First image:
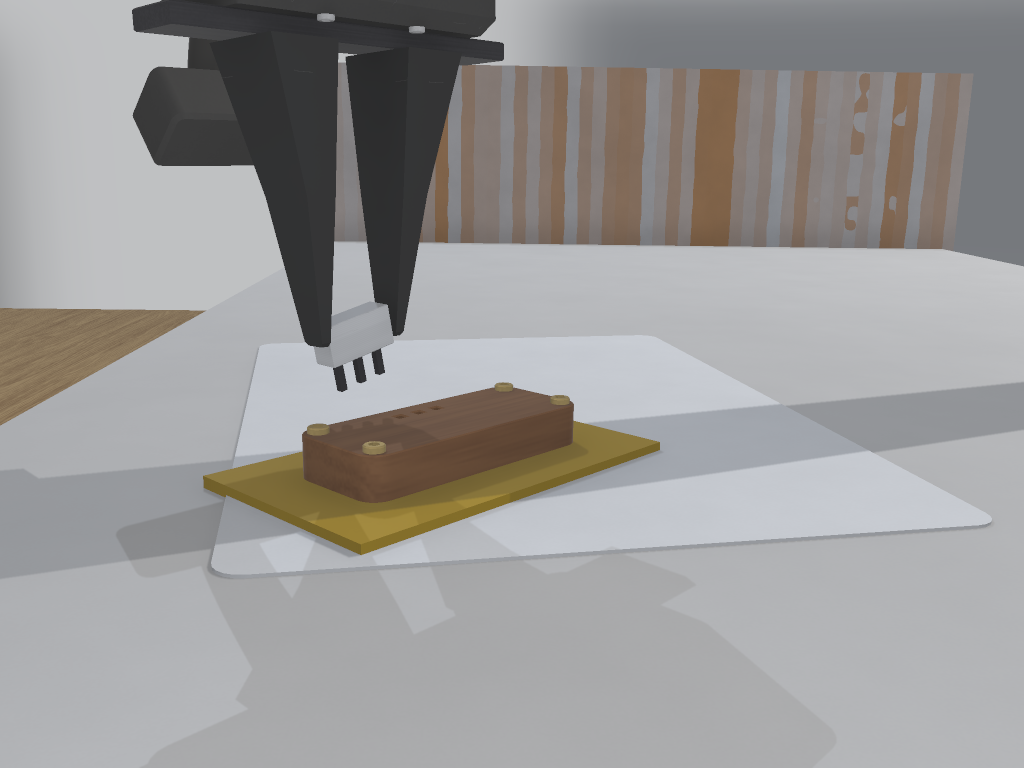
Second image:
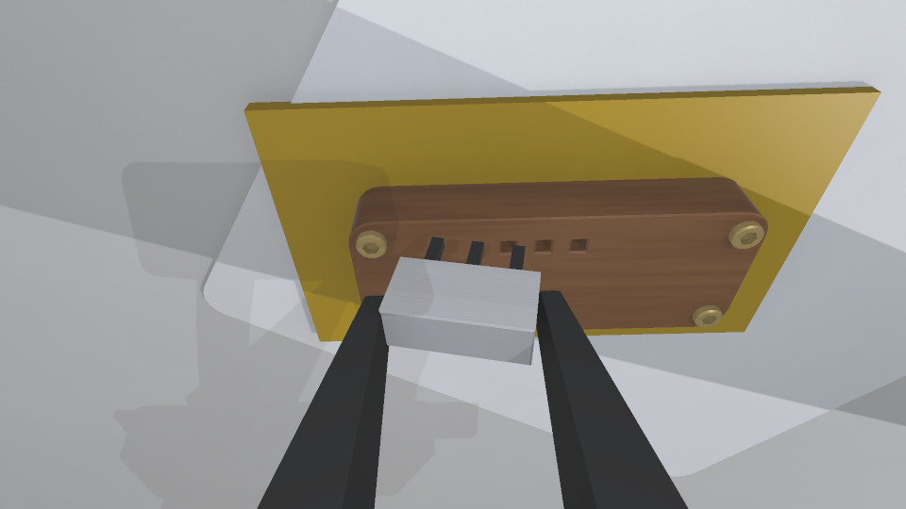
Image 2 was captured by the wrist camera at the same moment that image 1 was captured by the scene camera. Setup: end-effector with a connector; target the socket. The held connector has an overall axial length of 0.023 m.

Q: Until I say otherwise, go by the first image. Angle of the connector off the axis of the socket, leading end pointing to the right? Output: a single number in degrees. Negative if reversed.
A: 9

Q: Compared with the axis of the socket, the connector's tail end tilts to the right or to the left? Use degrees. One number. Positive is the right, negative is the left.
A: -9

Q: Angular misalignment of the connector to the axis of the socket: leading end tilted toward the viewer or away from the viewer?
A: Away

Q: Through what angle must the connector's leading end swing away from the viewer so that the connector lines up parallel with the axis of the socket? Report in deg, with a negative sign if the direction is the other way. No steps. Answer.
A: -8

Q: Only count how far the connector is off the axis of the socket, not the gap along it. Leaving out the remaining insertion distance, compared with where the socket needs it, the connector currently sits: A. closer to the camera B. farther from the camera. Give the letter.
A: A
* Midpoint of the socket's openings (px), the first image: (418, 412)
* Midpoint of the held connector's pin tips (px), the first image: (361, 381)
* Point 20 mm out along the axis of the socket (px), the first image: (418, 353)
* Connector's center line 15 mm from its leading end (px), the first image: (353, 338)
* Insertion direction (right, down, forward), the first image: [-0.01, 0.97, 0.23]
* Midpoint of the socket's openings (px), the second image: (543, 247)
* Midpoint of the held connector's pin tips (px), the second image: (478, 246)
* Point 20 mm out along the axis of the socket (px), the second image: (558, 313)
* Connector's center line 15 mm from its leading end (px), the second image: (464, 301)
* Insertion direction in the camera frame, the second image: [-0.01, -0.66, 0.75]
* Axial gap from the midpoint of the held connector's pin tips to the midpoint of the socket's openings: 11.2 mm
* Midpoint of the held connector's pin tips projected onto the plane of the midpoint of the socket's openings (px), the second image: (475, 212)
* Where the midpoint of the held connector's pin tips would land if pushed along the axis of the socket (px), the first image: (362, 414)

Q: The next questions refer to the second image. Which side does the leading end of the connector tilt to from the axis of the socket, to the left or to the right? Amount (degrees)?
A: 11 deg right

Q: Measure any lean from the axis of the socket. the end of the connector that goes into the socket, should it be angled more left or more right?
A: left

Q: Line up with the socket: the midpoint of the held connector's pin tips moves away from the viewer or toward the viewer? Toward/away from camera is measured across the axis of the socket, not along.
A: Away

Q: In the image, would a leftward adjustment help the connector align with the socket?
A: No

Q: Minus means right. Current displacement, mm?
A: 13.5 mm
